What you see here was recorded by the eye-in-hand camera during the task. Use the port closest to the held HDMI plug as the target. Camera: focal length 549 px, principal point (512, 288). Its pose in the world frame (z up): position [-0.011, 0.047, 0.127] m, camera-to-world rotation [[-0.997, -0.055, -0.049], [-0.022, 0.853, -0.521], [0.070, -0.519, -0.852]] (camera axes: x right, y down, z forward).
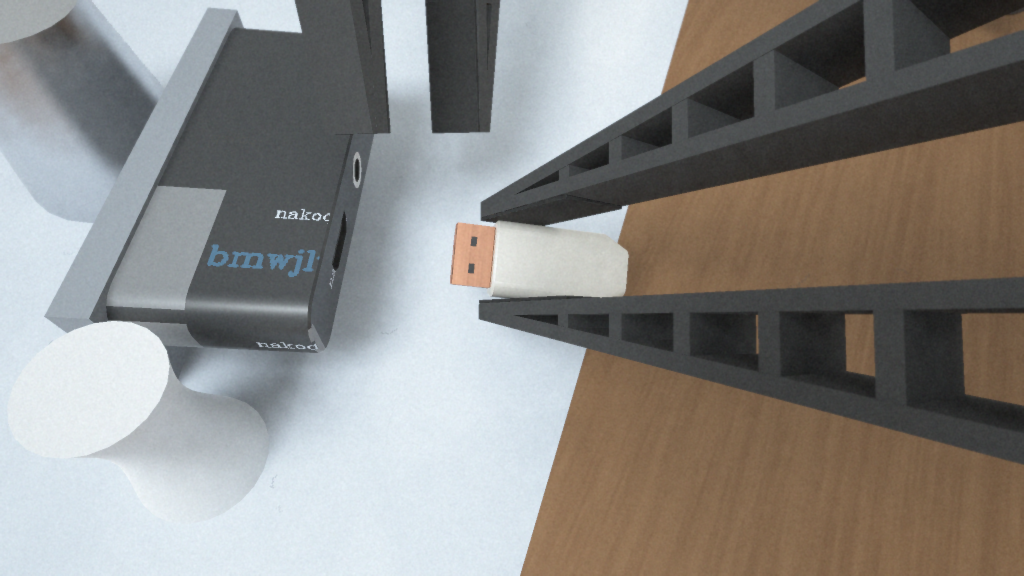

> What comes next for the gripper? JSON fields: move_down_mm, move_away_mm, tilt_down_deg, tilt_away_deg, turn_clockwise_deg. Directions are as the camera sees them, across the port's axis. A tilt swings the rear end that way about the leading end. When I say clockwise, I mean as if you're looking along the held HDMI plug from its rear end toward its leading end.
{"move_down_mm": -1.0, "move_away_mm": -0.4, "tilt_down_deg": -3, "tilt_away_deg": -8, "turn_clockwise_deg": 28}
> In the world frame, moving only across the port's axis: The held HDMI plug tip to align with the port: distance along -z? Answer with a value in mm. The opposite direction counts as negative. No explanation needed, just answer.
-0.9
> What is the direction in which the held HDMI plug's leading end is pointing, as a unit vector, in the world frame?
[0.99, 0.03, 0.14]
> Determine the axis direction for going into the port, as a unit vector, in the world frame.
[1.00, 0.00, 0.00]
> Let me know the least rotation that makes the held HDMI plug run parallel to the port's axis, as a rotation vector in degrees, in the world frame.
[0, 8, -2]
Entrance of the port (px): (340, 242)
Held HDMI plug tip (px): (452, 253)
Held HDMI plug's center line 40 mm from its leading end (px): (617, 272)
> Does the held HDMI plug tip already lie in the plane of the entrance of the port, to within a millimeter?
No
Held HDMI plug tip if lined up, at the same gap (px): (453, 249)
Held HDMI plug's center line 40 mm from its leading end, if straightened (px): (625, 263)
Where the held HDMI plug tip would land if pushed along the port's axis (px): (340, 247)
